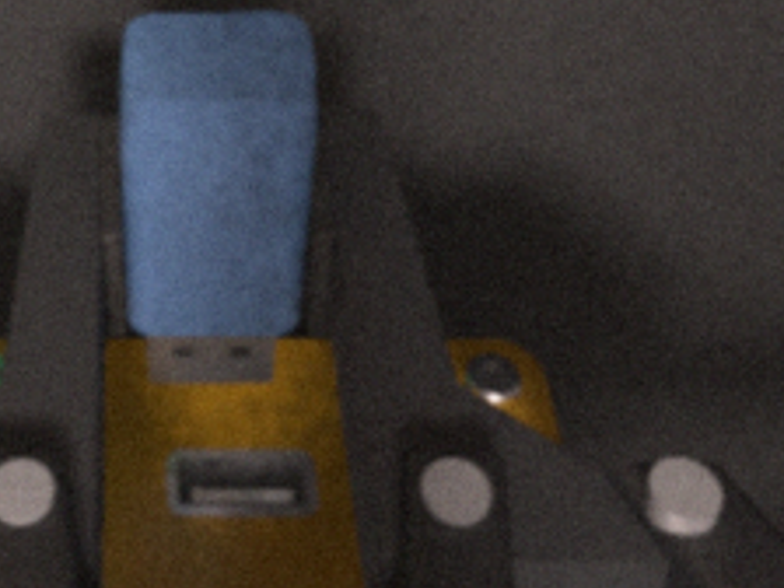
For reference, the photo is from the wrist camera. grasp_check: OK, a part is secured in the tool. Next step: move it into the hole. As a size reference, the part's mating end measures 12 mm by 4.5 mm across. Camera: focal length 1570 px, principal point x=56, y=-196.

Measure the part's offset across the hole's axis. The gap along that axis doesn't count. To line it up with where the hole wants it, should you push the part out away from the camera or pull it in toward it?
Pull in
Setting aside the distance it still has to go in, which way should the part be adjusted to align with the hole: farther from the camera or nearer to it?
Nearer
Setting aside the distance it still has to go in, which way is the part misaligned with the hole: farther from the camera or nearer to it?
Farther
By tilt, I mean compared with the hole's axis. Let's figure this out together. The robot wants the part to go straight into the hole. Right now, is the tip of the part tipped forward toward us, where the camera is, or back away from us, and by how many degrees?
Back away from us, 6 degrees.
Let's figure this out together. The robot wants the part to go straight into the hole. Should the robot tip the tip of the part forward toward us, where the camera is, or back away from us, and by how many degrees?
Forward toward us, 6 degrees.
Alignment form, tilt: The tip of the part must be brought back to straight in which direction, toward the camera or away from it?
The tip must be brought back 6° toward the camera.
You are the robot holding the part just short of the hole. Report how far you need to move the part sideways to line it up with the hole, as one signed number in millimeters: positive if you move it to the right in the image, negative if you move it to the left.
+3 mm
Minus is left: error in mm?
-3 mm
